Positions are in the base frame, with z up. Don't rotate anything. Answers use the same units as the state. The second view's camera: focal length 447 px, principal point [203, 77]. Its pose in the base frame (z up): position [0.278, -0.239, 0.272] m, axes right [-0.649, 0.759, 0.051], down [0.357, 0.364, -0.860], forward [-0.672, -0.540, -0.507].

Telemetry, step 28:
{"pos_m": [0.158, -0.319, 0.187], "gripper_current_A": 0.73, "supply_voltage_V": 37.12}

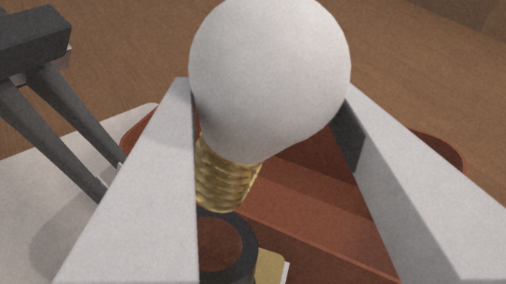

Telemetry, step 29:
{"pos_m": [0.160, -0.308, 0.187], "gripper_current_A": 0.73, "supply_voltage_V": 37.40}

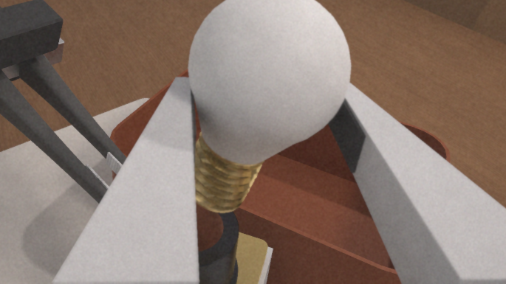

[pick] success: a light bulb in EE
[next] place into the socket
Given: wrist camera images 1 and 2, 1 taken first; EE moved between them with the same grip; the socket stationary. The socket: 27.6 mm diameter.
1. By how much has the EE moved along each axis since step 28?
[0.002, 0.011, 0.000]

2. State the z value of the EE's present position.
0.187
